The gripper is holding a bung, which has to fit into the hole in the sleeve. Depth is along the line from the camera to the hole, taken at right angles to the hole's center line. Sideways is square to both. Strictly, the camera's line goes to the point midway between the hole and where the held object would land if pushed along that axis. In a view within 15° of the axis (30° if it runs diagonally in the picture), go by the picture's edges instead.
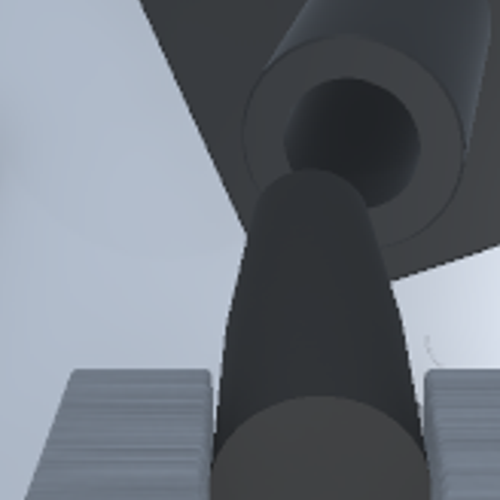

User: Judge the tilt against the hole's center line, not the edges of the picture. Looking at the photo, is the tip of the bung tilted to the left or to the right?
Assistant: To the left.
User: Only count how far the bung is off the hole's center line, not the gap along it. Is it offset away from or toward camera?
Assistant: Toward
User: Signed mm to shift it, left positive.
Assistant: -0.8 mm
